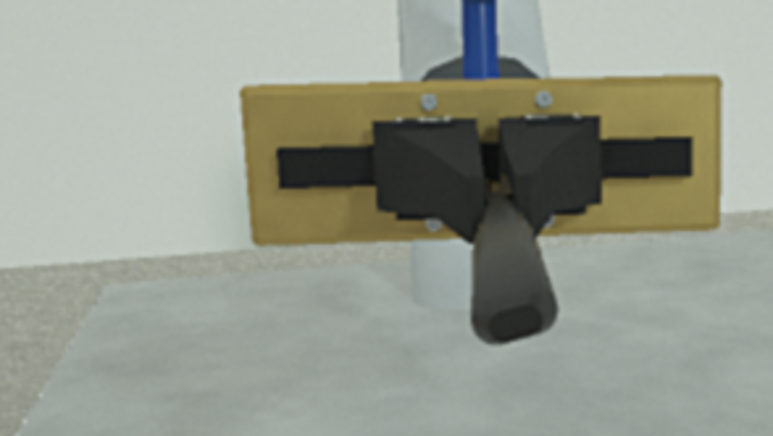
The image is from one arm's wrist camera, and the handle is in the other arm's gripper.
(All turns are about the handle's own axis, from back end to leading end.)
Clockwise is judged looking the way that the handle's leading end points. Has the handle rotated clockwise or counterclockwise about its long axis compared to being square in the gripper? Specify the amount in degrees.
Clockwise, 14°

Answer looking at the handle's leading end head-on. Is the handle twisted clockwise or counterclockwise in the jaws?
Counterclockwise

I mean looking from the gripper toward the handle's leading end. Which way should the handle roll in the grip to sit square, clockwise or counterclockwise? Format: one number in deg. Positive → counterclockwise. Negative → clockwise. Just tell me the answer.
14

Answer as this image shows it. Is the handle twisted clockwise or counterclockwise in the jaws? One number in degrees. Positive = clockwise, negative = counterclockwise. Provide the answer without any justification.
-14
